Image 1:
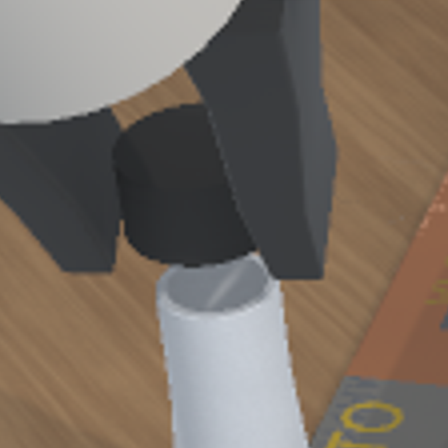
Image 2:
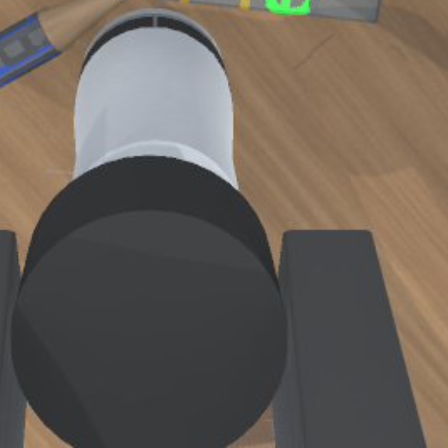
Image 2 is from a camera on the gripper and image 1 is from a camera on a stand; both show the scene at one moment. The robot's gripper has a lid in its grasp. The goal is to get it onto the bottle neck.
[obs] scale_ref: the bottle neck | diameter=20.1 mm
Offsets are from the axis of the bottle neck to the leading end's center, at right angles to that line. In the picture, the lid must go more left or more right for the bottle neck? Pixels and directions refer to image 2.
More right
